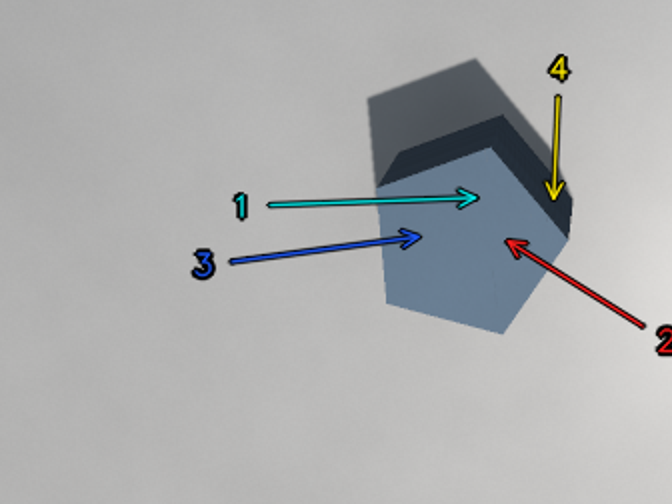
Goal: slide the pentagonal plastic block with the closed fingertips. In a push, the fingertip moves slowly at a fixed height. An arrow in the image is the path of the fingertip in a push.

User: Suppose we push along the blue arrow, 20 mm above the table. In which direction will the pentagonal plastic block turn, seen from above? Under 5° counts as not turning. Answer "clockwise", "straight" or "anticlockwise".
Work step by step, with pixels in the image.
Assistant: The push goes from [231, 261] to [418, 236].
In the image, it goes mostly right.
The center of mass is at [472, 222]. Projected to the push's height, it's at [469, 230].
The push's line passes through the center of mass.
Pushing right, through the center of mass, slides it with almost no turn.
Answer: straight
